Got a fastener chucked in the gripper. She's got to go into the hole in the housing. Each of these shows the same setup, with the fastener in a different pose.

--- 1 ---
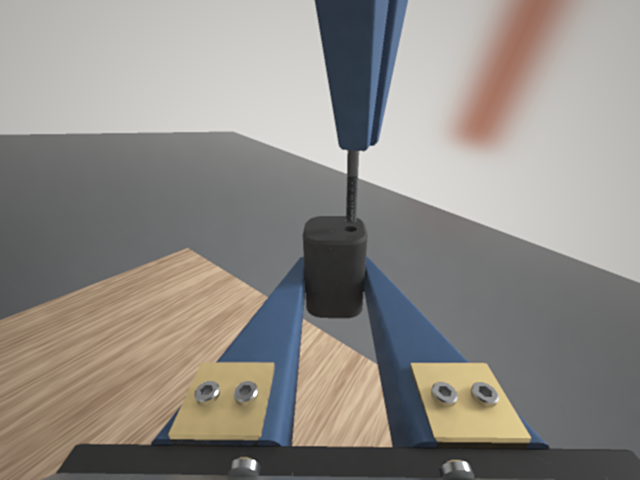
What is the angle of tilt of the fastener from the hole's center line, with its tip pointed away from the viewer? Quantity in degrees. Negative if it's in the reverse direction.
0
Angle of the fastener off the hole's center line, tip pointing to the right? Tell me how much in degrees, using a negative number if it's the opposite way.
0
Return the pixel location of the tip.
(351, 220)
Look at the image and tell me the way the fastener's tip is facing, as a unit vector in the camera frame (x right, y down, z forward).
[0.02, 0.87, 0.49]
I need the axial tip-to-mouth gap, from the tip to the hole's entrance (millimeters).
3 mm

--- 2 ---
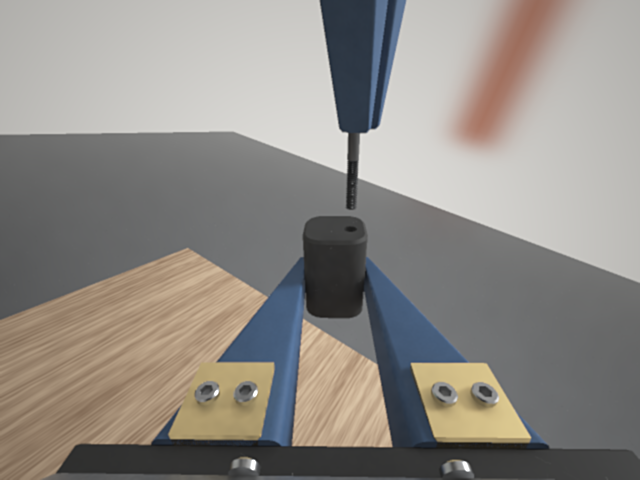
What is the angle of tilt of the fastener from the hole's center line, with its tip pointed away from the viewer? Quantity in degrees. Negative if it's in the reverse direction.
0
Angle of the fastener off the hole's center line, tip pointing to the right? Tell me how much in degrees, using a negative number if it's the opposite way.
0
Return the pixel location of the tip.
(351, 208)
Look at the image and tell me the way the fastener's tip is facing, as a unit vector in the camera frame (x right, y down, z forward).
[0.02, 0.88, 0.48]
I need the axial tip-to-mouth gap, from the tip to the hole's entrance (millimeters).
8 mm

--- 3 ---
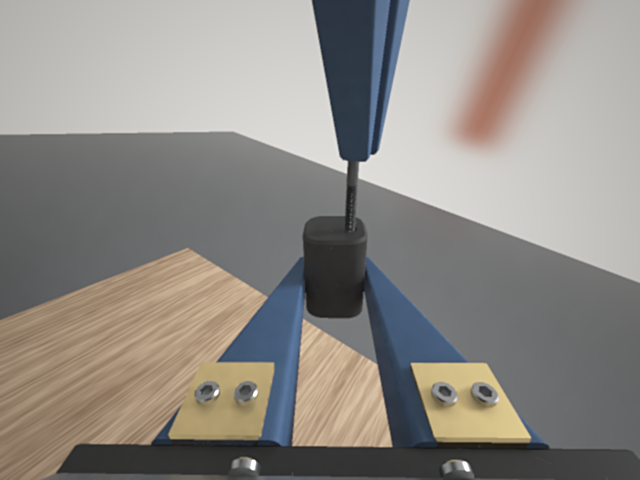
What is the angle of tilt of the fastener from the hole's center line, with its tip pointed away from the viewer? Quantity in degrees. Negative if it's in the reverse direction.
-3
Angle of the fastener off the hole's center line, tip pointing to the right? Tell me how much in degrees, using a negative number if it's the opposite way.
-1
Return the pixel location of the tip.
(349, 230)
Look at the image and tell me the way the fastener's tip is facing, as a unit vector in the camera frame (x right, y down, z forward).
[-0.01, 0.90, 0.44]
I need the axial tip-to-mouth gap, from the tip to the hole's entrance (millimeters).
0 mm

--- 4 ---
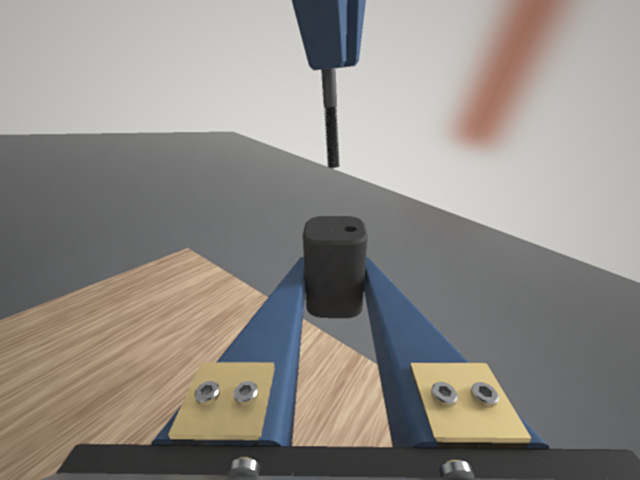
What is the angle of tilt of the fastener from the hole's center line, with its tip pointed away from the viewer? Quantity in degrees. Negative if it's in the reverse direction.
+1
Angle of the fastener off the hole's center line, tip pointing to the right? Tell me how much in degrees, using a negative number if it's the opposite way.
+4
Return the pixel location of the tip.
(333, 166)
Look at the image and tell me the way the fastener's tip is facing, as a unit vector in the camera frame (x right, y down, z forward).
[0.08, 0.87, 0.49]
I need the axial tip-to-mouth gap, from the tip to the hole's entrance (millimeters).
24 mm

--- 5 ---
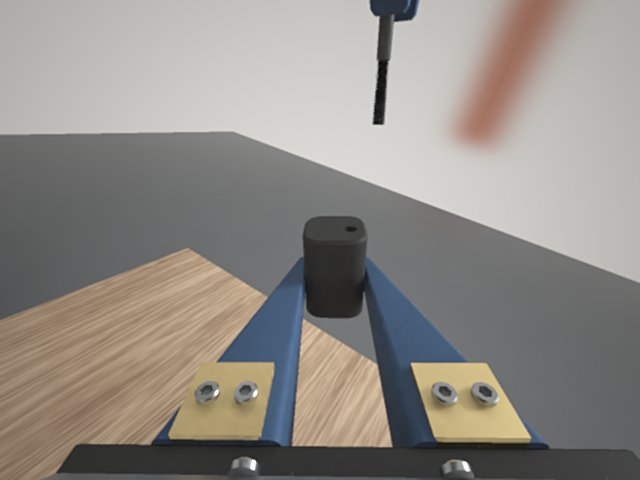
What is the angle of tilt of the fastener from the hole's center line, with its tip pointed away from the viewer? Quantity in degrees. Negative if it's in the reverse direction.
+3
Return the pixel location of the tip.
(378, 124)
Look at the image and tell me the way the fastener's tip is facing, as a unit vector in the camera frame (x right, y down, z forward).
[0.03, 0.85, 0.53]
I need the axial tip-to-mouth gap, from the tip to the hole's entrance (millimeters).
35 mm

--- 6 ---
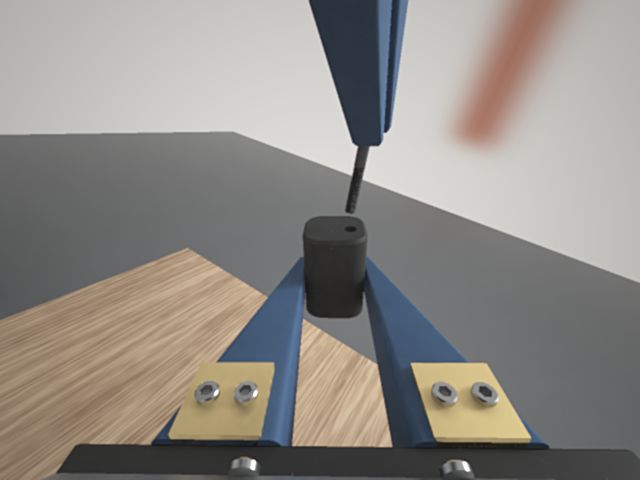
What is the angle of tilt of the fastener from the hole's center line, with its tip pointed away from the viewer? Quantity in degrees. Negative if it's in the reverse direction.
+2
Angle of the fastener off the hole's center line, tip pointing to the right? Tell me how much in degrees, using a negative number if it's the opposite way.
-9
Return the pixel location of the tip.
(349, 211)
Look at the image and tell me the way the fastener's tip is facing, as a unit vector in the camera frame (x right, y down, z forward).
[-0.13, 0.84, 0.53]
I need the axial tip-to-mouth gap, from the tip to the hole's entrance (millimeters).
6 mm

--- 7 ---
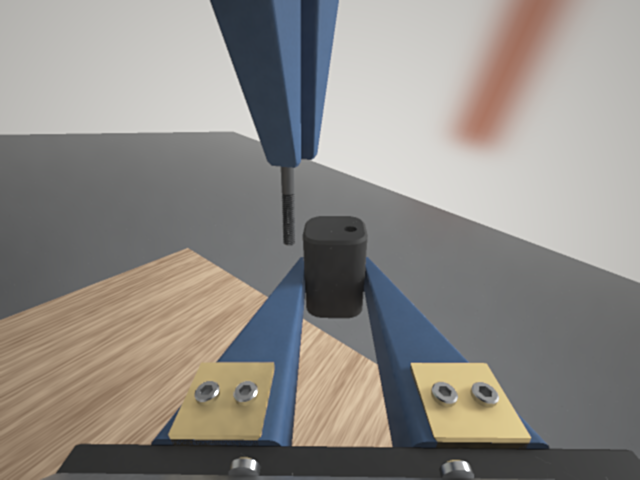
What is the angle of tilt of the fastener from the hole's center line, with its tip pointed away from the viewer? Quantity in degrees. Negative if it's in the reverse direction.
-1
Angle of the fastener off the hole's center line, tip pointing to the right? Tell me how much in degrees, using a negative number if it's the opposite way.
-2
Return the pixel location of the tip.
(289, 243)
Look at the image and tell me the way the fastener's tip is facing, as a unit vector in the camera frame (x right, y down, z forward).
[-0.02, 0.89, 0.46]
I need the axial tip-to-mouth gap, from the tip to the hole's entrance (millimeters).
2 mm

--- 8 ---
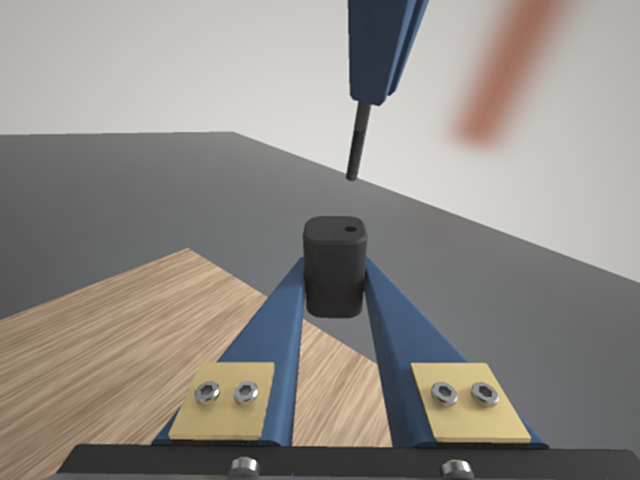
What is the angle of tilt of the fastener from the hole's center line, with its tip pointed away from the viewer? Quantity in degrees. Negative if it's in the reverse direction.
+16
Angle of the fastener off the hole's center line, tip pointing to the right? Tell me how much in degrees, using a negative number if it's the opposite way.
-7
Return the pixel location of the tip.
(351, 178)
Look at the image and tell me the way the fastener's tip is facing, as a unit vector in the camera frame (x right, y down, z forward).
[-0.08, 0.70, 0.71]
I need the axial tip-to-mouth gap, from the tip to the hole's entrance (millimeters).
19 mm
